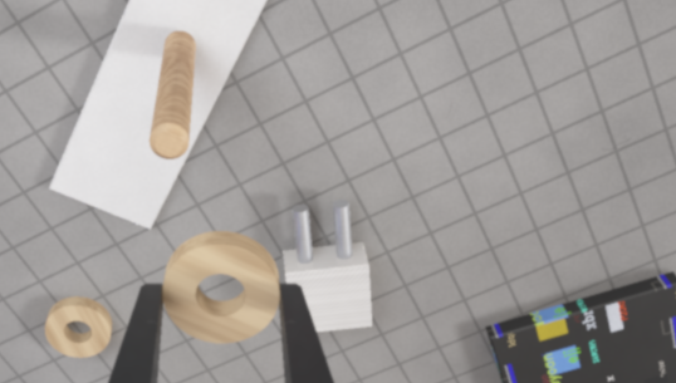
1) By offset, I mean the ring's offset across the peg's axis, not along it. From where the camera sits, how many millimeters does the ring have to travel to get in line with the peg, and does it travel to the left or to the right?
11.8 mm, to the left

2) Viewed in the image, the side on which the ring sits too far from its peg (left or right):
Right

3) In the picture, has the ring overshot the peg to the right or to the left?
It has overshot to the right.

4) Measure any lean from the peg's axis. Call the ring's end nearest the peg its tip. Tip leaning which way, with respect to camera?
Away from the camera.

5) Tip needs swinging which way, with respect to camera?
Toward the camera.

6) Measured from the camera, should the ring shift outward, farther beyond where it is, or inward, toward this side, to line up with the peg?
Inward

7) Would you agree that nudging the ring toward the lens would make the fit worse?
No
